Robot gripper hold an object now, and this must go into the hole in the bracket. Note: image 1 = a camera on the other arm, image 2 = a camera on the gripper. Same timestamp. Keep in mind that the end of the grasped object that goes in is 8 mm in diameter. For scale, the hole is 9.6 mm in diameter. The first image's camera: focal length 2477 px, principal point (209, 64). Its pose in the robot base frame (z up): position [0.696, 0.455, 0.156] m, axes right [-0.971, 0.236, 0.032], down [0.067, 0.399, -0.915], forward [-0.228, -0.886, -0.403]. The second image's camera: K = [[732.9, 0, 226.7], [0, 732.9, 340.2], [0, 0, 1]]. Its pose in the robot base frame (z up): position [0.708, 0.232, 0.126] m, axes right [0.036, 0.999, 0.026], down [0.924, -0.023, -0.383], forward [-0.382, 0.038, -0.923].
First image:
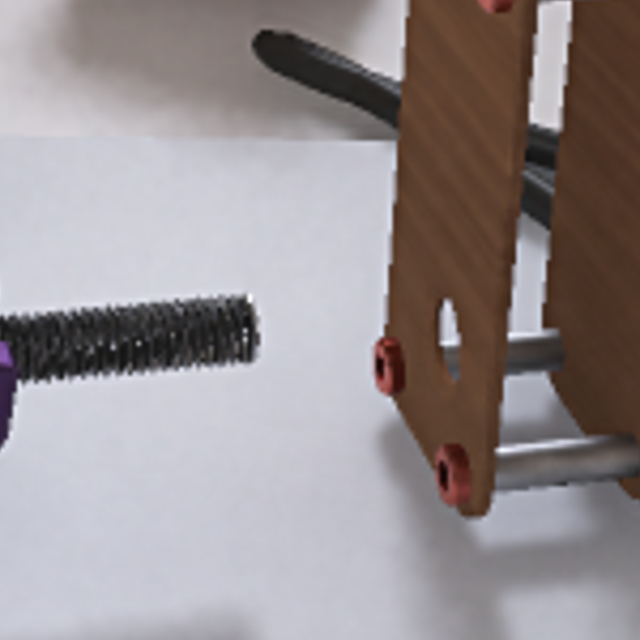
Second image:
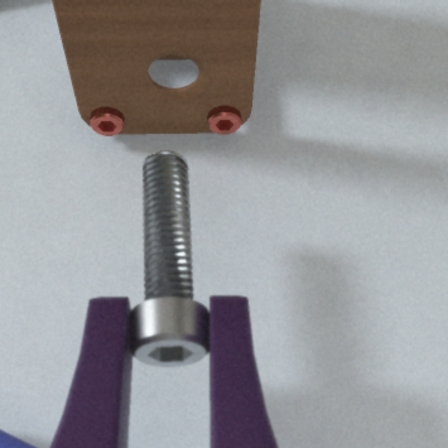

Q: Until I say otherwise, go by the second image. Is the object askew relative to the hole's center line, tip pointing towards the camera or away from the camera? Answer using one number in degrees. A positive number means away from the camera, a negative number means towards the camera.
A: 1.0

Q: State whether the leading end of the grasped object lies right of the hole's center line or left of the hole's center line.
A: Left

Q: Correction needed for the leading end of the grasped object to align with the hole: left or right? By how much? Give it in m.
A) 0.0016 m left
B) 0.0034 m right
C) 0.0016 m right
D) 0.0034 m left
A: C

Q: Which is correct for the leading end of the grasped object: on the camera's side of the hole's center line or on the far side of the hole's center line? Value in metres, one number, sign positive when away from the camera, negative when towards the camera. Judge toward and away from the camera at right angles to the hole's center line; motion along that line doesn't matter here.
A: -0.0029

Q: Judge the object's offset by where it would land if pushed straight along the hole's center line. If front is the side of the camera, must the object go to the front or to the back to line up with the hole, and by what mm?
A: To the back, 2.9 mm.

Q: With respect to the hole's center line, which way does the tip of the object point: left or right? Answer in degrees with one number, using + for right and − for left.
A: -1.1
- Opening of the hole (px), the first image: (440, 341)
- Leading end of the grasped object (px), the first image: (250, 328)
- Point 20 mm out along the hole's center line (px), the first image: (266, 358)
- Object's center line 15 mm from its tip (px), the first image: (116, 340)
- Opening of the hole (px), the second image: (173, 77)
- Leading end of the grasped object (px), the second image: (165, 164)
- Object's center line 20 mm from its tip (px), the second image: (168, 266)
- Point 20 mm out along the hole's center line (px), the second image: (174, 166)
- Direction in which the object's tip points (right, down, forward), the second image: [-0.06, -0.92, 0.40]
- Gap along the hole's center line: 0.0216 m
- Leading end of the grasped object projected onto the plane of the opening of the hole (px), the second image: (164, 65)
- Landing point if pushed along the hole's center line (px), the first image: (437, 311)
